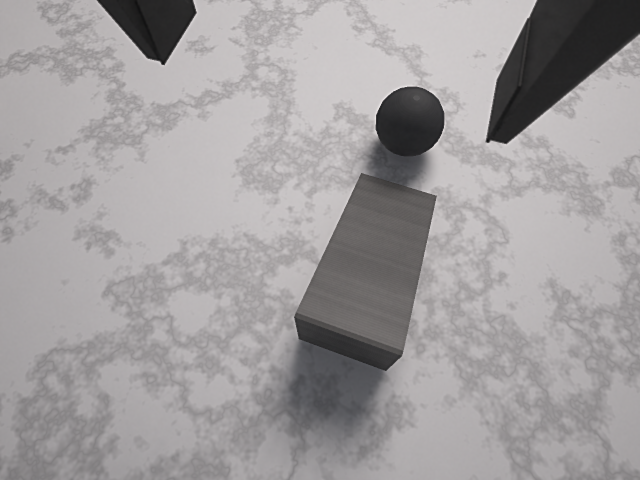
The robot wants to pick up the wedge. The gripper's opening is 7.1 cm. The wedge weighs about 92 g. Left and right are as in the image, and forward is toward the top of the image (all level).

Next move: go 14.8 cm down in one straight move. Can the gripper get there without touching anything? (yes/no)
no
